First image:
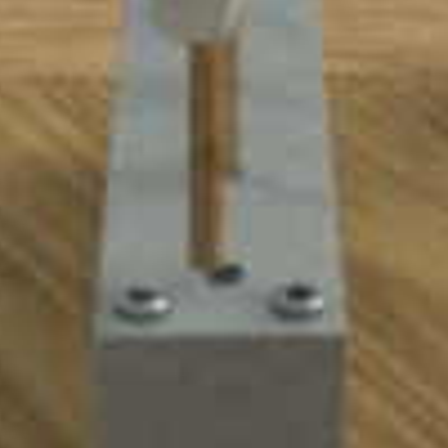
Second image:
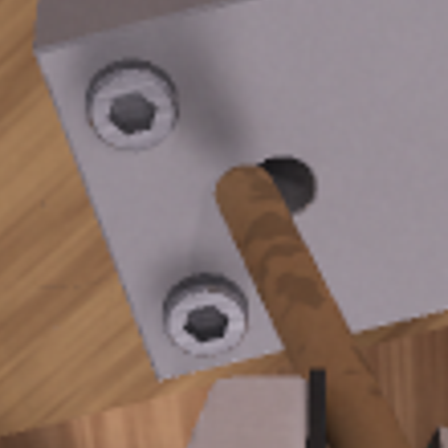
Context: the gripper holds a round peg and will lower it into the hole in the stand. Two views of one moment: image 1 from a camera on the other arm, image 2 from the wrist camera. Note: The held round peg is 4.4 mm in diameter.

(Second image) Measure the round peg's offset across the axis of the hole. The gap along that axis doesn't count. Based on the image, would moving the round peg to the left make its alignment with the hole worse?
Yes
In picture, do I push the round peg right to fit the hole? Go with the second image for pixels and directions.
Yes
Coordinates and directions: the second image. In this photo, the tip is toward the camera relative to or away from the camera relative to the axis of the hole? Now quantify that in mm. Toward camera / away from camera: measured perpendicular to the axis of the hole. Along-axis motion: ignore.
toward, 1.4 mm
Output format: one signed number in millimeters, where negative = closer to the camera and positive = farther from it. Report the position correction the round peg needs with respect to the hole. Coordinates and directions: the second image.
1.4
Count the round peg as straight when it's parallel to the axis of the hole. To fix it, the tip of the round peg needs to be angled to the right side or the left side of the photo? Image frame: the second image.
It needs to be angled to the right side.
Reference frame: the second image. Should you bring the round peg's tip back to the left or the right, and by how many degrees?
The right, 11°
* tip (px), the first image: [206, 267]
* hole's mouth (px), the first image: [223, 273]
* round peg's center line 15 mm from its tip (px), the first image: [206, 144]
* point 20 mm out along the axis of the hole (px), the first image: [221, 121]
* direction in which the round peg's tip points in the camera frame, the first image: [0.01, 0.89, 0.46]
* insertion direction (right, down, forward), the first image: [0.02, 0.78, 0.62]
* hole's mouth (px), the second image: [282, 187]
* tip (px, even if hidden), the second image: [242, 188]
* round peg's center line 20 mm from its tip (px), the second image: [312, 329]
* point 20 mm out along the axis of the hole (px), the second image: [295, 340]
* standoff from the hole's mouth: 2.2 mm
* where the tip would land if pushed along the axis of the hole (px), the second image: [241, 172]
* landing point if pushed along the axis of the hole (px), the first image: [206, 284]
